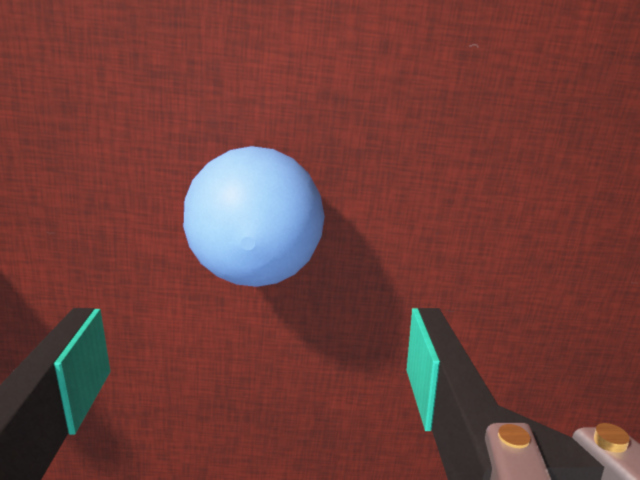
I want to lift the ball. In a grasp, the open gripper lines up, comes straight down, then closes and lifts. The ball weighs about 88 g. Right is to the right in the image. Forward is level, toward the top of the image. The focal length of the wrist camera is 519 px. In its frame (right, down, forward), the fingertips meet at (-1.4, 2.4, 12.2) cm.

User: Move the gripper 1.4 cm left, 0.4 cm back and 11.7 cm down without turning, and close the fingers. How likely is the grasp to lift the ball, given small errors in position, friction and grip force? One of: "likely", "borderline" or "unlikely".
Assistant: borderline

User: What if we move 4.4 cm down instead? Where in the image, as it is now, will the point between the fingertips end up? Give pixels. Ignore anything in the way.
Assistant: (270, 263)

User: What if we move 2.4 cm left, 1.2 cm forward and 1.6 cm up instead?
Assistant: (125, 335)

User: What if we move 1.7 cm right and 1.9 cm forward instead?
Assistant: (331, 264)

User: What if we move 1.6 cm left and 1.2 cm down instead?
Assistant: (198, 314)
